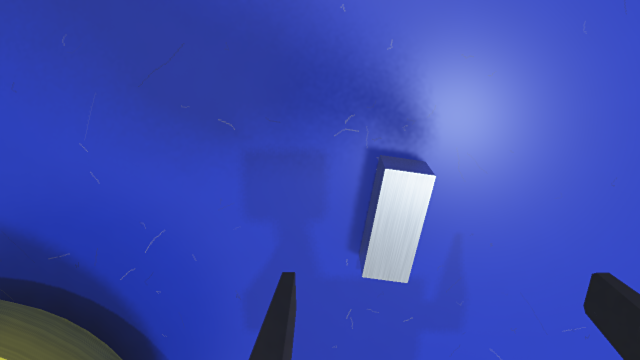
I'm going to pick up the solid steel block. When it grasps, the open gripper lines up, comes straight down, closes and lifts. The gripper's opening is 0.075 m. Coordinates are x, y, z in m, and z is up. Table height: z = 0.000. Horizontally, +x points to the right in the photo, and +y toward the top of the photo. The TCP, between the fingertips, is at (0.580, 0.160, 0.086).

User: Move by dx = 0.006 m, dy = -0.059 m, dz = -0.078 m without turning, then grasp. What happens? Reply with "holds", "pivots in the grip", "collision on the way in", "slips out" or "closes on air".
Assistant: closes on air
